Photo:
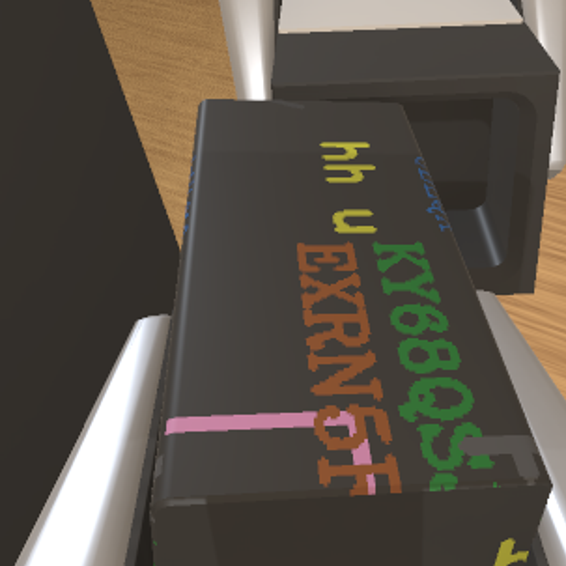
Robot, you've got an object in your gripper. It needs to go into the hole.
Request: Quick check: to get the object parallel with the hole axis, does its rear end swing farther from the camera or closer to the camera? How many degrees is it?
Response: Closer, 2°

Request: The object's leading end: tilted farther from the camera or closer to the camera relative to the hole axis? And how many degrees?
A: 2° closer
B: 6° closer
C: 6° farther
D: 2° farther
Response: A

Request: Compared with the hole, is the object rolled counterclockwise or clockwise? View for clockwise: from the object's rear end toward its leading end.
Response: Clockwise

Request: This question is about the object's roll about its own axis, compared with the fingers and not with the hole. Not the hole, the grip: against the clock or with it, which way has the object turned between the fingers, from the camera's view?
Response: with

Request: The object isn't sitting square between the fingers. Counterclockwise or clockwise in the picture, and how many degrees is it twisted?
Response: Clockwise, 7°

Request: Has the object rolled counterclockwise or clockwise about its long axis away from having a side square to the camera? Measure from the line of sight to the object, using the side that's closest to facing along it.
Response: Clockwise

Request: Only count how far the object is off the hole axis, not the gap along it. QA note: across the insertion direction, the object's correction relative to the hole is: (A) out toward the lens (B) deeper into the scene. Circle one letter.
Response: B

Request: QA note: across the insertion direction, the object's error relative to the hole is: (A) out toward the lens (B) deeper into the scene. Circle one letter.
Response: A

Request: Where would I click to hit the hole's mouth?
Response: (414, 199)

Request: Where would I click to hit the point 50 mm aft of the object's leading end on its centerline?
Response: (333, 506)

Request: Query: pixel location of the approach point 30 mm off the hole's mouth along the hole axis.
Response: (443, 343)

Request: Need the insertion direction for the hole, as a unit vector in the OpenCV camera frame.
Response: [-0.03, -0.47, 0.88]

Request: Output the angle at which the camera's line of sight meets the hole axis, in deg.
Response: 35°

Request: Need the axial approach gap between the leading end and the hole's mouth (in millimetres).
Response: 2.2 mm

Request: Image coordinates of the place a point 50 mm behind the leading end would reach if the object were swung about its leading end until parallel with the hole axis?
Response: (282, 499)

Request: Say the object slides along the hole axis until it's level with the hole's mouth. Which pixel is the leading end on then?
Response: (298, 177)
